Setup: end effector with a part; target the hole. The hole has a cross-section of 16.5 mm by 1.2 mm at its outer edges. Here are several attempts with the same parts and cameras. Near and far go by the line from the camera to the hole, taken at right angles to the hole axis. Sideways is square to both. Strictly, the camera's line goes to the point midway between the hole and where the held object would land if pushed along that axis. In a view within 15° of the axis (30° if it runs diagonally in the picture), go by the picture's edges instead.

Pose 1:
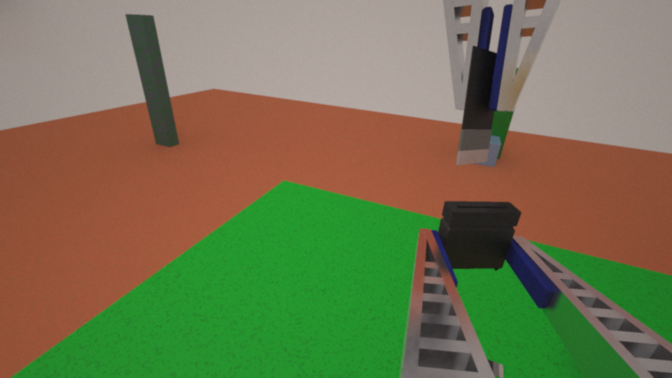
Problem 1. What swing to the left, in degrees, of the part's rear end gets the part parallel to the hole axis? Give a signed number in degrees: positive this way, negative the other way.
-6
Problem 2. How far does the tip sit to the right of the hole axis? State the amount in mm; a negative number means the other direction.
-5.9
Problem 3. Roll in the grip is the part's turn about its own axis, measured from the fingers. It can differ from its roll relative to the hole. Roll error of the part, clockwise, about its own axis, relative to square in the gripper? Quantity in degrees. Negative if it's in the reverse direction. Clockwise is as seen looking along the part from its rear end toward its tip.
+21
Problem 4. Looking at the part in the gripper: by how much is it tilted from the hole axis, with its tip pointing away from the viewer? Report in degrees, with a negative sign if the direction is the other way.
-11
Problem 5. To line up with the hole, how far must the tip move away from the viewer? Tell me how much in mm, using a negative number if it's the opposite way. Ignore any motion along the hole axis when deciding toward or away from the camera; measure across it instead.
+3.8
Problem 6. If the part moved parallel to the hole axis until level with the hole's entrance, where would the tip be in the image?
(461, 206)
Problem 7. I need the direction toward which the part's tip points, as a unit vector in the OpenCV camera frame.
[-0.05, 0.97, 0.23]

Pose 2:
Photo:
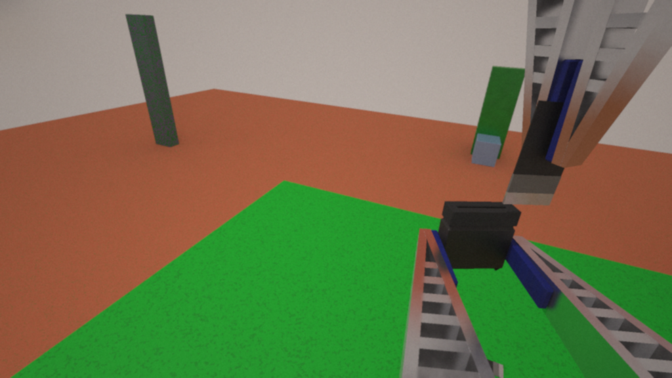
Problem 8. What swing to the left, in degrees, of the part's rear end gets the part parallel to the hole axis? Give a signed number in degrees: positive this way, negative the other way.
+2
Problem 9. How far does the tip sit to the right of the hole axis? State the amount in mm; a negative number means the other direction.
+11.5
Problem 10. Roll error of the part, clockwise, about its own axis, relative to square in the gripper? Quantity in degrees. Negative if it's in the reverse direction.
+13
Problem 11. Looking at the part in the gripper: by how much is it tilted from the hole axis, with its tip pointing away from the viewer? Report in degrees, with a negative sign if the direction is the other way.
-3
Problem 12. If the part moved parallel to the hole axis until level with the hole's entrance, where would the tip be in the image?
(523, 211)
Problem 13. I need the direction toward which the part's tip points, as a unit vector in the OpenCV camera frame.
[-0.10, 0.91, 0.40]

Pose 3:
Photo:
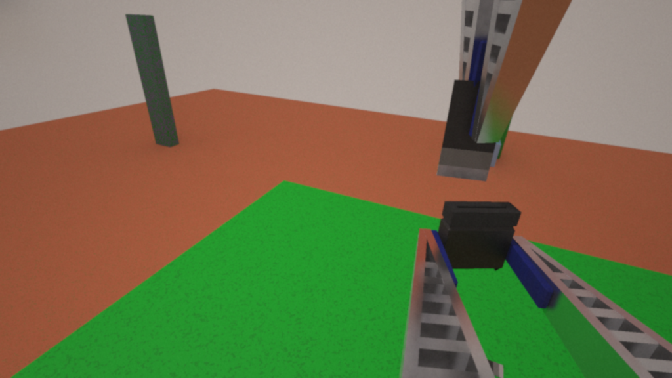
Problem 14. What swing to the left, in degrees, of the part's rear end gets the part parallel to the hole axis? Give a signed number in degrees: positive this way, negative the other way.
-1
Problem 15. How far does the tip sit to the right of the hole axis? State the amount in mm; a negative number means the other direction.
-8.5
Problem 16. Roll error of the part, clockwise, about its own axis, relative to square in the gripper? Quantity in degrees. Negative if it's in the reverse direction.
+17
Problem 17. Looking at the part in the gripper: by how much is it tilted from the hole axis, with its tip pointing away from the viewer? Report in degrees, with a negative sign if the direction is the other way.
-1
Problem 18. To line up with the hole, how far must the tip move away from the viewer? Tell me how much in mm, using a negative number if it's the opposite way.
-6.0
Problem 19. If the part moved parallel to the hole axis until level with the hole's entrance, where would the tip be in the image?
(457, 193)
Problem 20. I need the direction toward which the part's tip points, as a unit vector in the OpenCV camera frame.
[-0.04, 0.91, 0.41]

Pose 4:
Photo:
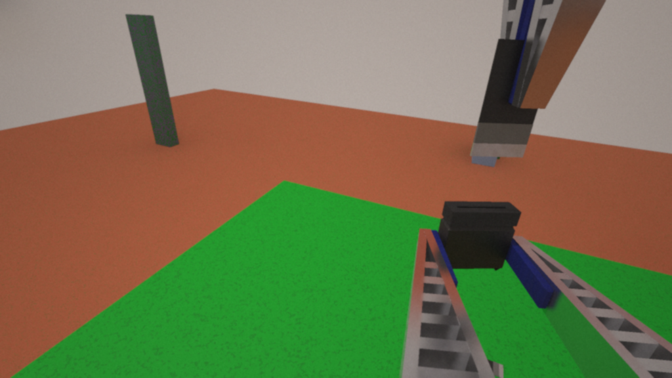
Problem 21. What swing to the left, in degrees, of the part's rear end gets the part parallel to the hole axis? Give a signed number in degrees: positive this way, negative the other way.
0
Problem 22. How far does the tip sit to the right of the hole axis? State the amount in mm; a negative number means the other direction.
0.0
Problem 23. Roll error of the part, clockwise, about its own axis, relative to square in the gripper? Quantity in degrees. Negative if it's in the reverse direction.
0
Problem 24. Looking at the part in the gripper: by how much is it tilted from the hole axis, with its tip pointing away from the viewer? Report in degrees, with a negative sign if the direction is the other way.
0
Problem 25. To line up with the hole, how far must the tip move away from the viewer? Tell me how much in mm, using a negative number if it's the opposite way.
0.0
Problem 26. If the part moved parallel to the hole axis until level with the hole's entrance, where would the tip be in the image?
(482, 206)
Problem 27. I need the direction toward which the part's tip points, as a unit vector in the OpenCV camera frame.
[-0.05, 0.90, 0.43]

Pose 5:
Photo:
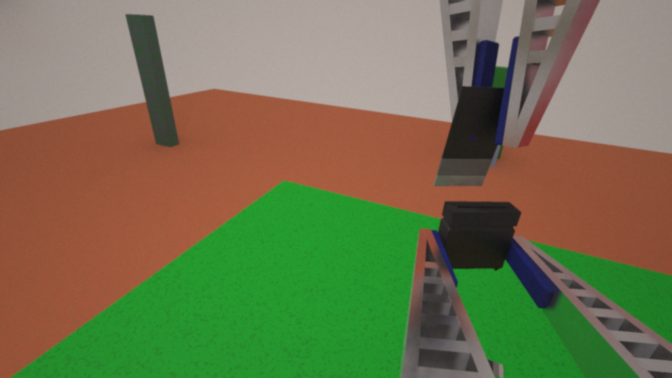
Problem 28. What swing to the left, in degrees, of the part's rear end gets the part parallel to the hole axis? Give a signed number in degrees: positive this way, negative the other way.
+5
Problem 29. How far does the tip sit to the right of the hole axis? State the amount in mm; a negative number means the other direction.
-8.6
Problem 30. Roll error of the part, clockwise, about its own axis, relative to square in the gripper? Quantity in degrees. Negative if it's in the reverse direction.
+33
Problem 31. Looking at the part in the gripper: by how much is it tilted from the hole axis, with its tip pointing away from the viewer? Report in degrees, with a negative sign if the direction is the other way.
+8
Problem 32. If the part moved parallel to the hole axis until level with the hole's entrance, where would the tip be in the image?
(453, 202)
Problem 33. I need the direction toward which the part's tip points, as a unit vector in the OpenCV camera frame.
[-0.06, 0.83, 0.56]
